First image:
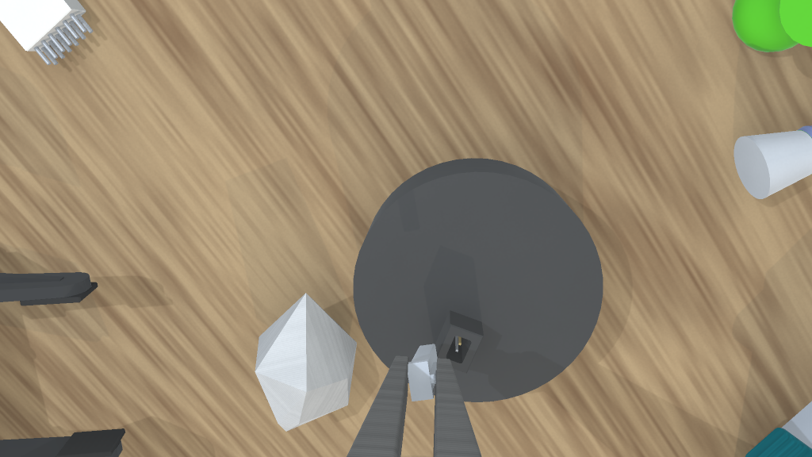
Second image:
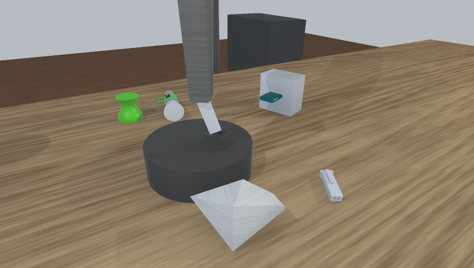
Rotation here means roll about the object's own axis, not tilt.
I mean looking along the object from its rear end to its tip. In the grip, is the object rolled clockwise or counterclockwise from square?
counterclockwise

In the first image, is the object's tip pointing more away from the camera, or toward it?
away

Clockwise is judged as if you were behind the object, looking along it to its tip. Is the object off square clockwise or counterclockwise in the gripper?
counterclockwise

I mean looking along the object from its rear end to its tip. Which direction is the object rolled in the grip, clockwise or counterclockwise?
counterclockwise

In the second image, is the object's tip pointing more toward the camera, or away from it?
away

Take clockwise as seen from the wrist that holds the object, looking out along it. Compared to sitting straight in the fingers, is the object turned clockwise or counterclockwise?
counterclockwise
